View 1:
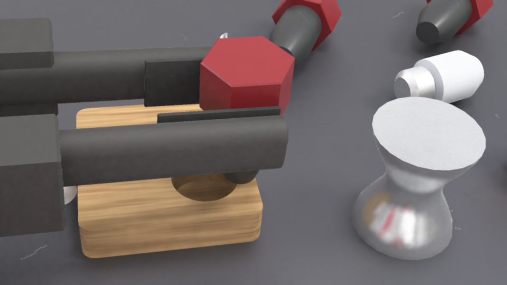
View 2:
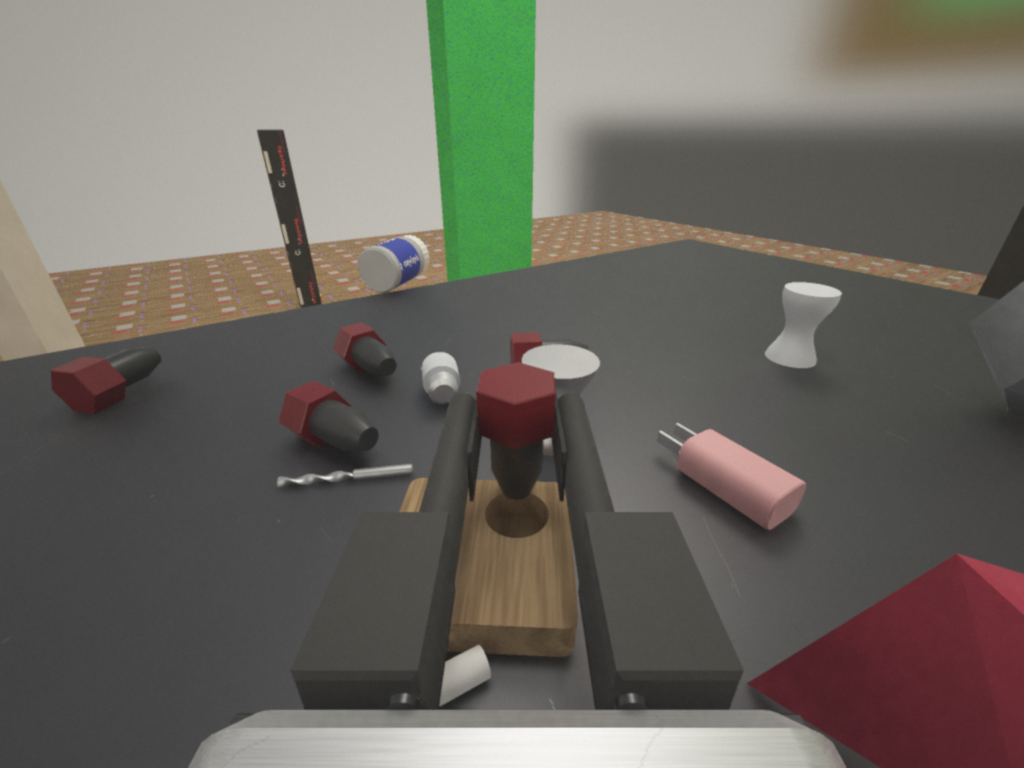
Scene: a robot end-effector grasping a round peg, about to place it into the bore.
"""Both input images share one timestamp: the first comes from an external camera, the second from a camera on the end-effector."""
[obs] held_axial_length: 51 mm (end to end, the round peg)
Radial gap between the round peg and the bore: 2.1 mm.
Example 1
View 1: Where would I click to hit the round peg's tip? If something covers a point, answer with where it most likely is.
(239, 172)

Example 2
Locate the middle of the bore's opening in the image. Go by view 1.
(204, 177)

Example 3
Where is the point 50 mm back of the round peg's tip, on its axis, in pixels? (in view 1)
(248, 62)

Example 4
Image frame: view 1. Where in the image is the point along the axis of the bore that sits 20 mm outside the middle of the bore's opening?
(206, 136)

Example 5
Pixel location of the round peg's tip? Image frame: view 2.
(516, 489)

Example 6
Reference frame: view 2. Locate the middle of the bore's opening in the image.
(516, 513)

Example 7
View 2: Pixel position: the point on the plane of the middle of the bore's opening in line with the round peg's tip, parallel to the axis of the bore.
(516, 489)

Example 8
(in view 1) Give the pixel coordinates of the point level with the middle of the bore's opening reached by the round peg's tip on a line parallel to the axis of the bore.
(239, 172)

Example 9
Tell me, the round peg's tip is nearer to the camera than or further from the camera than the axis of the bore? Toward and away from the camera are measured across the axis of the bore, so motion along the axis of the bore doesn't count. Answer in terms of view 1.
further

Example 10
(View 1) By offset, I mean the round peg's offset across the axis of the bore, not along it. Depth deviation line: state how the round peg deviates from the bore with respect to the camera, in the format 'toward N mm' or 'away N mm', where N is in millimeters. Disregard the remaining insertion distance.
away 3 mm

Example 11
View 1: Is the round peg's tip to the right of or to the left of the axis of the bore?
right
